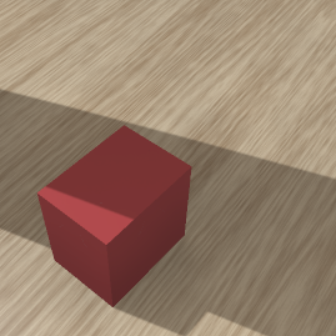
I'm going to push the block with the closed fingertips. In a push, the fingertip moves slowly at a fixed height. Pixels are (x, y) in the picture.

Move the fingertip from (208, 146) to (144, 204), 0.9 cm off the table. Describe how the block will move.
It slides along with almost no turn.
